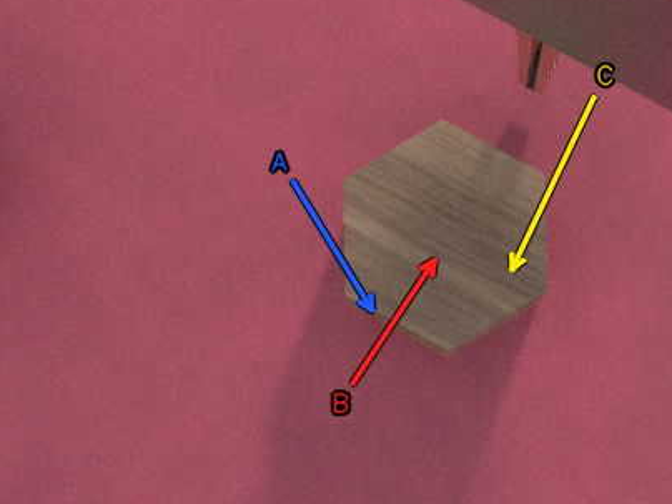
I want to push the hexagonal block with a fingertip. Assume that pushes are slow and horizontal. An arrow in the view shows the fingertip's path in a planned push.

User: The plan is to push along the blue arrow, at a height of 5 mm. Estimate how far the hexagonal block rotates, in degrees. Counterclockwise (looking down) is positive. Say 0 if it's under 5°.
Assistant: 20
